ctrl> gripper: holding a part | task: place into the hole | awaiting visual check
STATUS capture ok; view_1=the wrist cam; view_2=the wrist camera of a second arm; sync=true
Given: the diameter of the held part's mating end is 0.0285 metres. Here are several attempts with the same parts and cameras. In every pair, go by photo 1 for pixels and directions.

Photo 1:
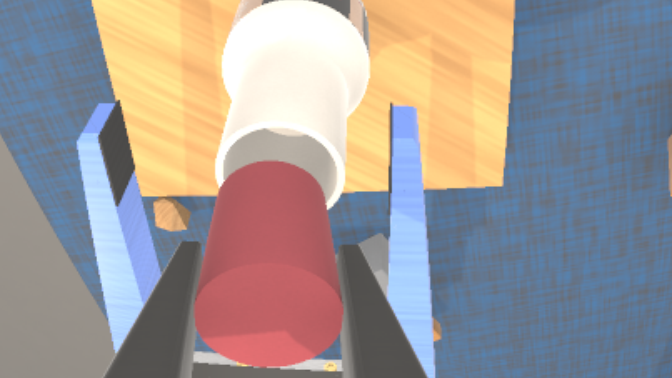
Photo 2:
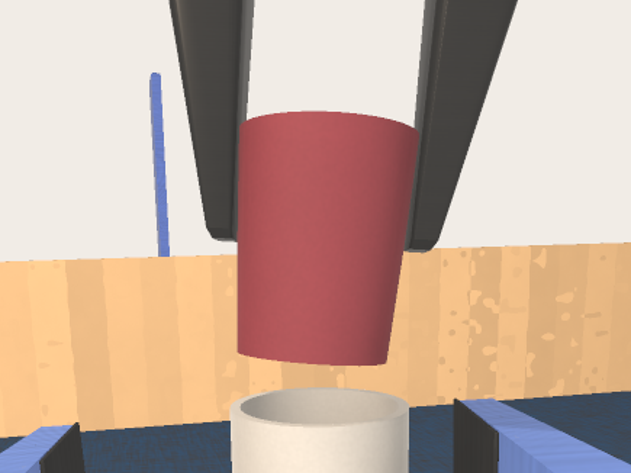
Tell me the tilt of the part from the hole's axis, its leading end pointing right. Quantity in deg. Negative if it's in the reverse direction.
-5

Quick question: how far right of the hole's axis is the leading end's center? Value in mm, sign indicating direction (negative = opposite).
-1

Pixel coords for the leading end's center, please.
(270, 206)

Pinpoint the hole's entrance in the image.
(279, 175)

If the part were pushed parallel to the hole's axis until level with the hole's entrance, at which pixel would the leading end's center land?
(274, 182)

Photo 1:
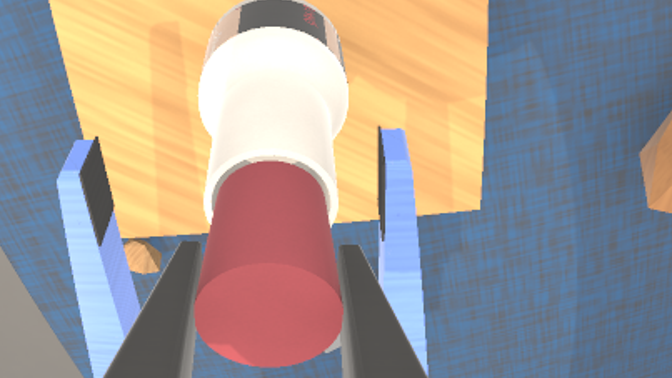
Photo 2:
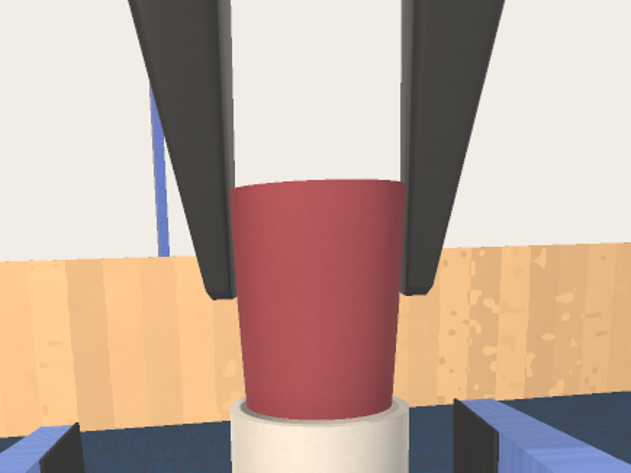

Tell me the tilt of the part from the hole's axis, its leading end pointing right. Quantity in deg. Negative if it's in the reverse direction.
0

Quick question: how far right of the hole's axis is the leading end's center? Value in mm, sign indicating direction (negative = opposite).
0

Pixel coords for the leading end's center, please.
(270, 206)

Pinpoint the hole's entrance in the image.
(271, 205)

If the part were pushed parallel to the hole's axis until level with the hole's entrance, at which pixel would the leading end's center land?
(271, 205)

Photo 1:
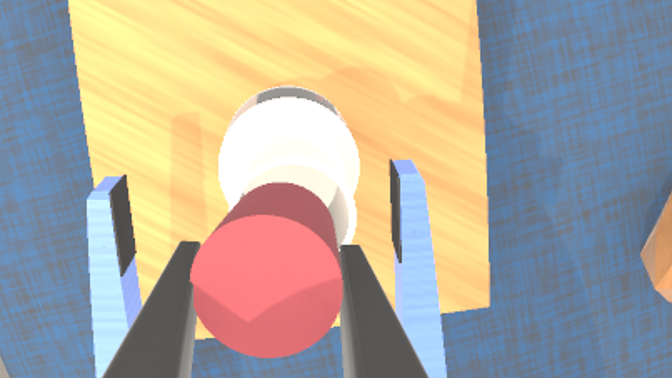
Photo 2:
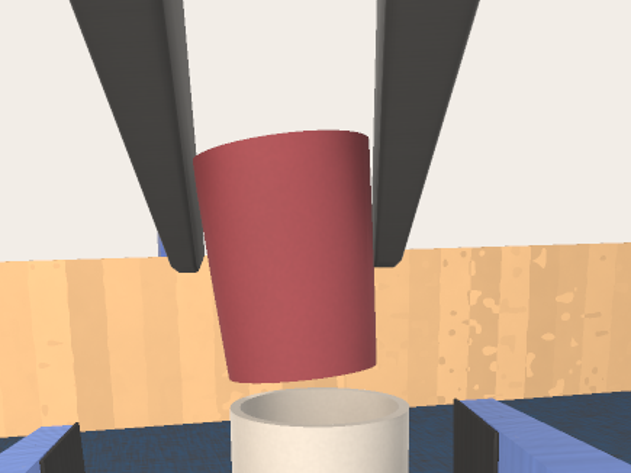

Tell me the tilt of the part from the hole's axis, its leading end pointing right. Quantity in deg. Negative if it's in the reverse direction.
+5

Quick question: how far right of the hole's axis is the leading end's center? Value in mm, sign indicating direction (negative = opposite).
-3

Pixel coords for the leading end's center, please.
(281, 234)

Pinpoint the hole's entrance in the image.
(292, 219)

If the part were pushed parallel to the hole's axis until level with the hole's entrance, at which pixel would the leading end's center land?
(280, 225)

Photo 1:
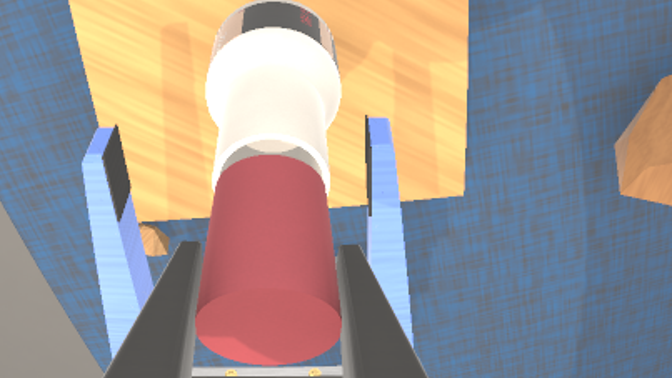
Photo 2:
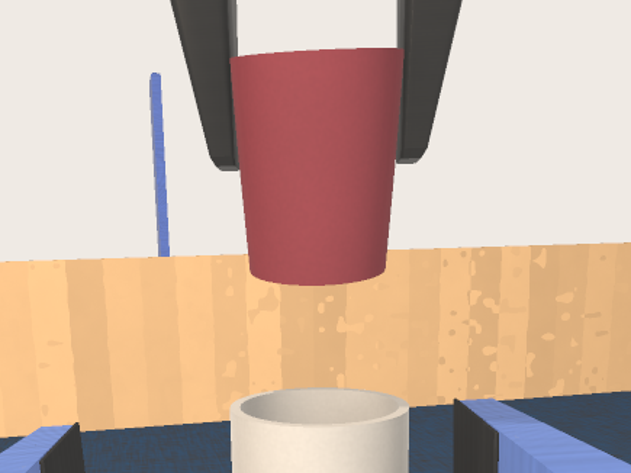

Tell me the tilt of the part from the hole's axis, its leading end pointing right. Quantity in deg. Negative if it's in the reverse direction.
0

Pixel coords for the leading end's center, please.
(270, 193)

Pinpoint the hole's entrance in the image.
(271, 183)

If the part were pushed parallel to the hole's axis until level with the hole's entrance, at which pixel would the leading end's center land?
(271, 139)
